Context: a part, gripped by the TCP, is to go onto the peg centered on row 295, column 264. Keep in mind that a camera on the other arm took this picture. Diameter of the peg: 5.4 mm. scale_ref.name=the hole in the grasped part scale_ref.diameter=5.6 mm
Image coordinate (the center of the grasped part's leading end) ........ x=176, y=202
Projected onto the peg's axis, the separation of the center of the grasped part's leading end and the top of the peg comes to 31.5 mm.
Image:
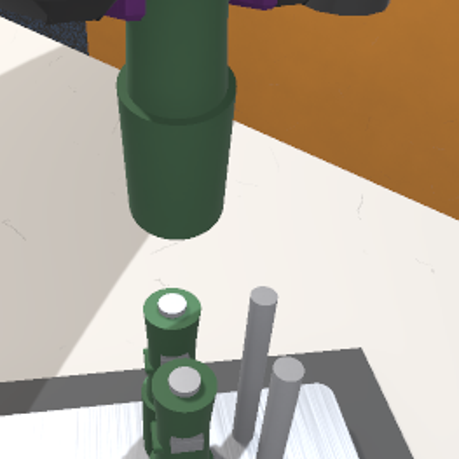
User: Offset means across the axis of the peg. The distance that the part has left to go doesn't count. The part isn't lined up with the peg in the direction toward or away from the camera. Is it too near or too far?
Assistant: Too near
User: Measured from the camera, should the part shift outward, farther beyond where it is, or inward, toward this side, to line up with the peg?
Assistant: Outward
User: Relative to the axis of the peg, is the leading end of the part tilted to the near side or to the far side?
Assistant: Far side
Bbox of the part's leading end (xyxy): [129, 167, 223, 241]
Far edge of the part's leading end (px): x=182, y=167
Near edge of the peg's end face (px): x=264, y=305
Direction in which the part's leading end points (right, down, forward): [-0.04, 0.55, 0.83]
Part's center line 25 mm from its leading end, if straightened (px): x=179, y=18
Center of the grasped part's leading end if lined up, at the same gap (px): x=286, y=153
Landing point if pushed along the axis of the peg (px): x=174, y=350
